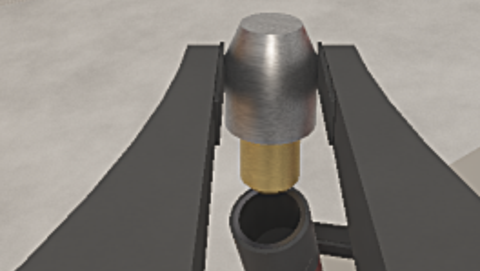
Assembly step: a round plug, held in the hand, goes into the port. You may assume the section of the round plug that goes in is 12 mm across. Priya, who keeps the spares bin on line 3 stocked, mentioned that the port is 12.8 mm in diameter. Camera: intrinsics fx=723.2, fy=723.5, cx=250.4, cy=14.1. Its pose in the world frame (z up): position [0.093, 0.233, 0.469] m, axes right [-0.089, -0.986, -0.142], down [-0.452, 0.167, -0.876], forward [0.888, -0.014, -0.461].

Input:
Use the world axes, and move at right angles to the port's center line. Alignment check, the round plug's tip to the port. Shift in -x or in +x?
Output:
-x
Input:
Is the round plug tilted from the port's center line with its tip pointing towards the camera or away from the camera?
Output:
towards
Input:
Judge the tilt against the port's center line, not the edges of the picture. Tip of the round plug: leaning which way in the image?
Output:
Left
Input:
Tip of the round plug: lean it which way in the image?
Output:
Right
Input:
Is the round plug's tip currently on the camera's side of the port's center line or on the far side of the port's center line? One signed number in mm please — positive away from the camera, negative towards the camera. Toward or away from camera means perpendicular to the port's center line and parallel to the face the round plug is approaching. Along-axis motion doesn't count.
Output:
+4.6
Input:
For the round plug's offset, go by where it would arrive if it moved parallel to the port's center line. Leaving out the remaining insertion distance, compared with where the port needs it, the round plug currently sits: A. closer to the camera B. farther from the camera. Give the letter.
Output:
B
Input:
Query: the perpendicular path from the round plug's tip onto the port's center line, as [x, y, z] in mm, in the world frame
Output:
[-4.6, 1.5, -1.1]
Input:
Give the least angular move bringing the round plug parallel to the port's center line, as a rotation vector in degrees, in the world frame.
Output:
[-12, -19, -1]
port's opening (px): [269, 216]
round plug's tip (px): [269, 182]
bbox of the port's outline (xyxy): [238, 190, 300, 244]
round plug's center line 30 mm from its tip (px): [271, 46]
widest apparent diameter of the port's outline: 63 px
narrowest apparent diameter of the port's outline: 53 px
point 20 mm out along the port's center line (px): [252, 154]
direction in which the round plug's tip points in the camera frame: [0.00, 0.94, 0.34]
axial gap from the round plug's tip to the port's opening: 4.4 mm
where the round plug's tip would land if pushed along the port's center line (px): [273, 195]
